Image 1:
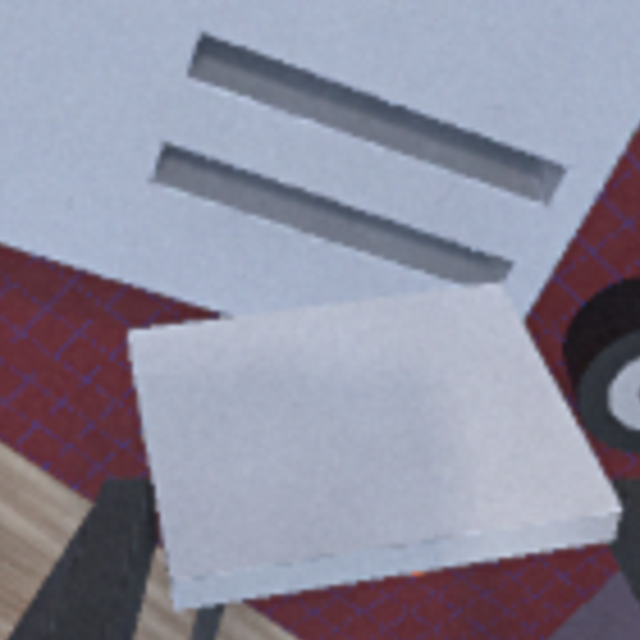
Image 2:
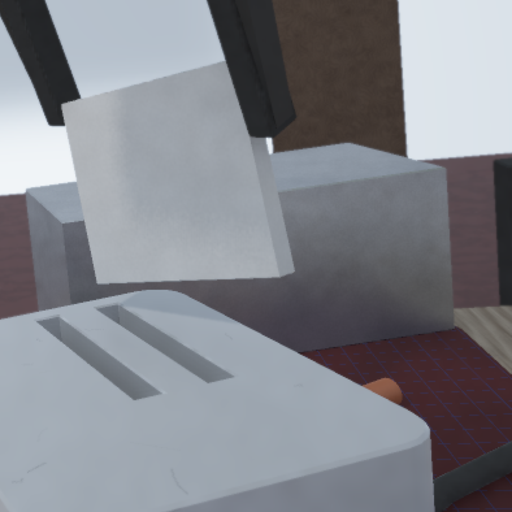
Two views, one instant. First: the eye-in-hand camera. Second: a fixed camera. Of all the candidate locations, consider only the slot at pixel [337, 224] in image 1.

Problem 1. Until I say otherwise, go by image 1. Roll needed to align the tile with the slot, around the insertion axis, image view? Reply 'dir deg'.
cw 22
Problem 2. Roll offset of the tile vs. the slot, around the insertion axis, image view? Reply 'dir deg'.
ccw 22
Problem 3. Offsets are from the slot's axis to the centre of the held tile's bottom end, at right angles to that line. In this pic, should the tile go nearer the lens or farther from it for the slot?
Nearer
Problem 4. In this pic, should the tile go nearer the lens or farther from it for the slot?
Nearer
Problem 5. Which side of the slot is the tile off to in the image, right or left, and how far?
Left, 3.3 mm
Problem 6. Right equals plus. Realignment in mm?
3.3 mm
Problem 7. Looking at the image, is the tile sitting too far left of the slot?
Yes
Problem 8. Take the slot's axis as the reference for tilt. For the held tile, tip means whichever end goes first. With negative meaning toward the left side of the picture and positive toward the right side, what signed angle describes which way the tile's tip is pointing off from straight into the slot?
-11°
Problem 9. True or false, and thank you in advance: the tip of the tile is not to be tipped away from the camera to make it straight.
False
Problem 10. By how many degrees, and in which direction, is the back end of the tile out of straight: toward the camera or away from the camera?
4°, away from the camera
